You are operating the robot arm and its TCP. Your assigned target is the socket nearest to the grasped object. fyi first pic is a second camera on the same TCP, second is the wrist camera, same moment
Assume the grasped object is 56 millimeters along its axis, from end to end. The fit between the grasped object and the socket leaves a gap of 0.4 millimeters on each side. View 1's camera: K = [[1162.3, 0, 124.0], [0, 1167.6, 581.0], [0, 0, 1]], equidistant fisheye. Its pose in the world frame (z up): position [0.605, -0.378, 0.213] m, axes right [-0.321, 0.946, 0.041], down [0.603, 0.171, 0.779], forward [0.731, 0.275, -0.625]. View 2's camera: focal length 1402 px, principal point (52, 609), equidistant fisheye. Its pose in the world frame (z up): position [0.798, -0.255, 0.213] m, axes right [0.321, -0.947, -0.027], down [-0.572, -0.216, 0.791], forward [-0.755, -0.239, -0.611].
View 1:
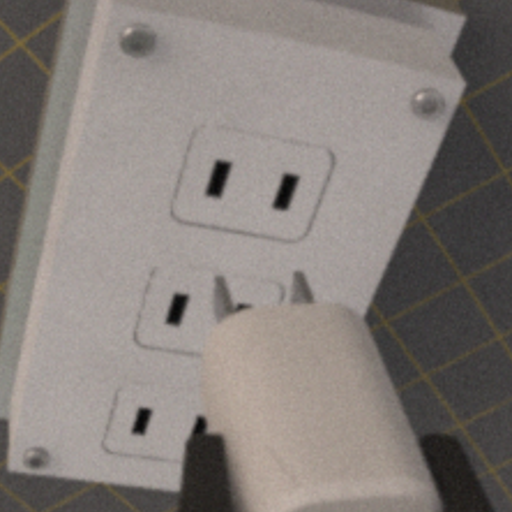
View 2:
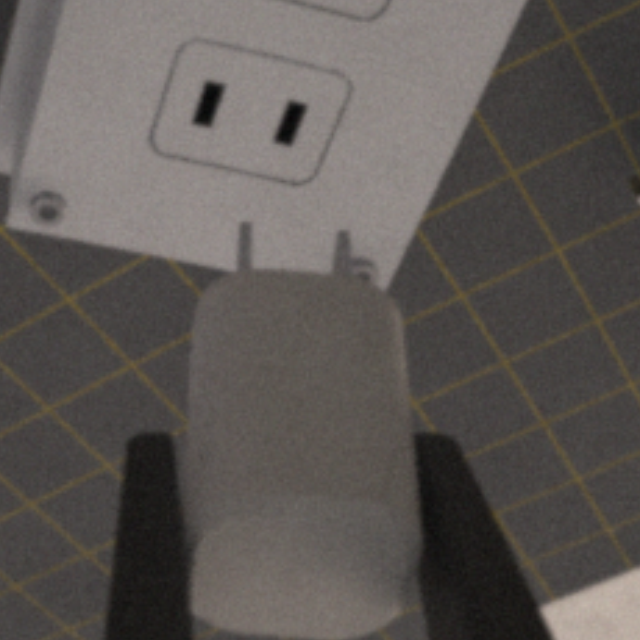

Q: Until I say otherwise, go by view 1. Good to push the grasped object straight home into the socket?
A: Not yet. Swing the grasped object's rear end 4.6 degrees to the left, pivoting on its tip. Roll it 13.0 degrees clockwise, as seen from its rear end. Shift the grasped object 3.0 mm to the right and 1.1 mm away from the viewer. Then guide it straight in.

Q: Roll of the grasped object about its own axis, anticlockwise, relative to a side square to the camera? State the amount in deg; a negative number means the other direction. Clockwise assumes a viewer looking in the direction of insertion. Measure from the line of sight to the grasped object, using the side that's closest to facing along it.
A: -19.1
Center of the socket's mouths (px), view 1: (252, 185)
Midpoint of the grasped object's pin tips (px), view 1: (257, 287)
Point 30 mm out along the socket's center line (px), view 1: (275, 284)
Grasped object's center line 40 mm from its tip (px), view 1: (316, 462)
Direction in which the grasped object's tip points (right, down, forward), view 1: [-0.12, -0.76, 0.64]
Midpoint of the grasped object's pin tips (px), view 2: (292, 242)
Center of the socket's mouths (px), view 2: (249, 114)
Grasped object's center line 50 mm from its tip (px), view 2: (297, 533)
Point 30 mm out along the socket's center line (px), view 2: (267, 233)
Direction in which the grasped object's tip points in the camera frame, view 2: [0.10, -0.80, 0.59]
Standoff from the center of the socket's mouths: 31.3 mm
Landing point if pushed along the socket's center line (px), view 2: (270, 117)
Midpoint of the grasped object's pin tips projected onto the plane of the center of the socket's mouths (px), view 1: (234, 184)
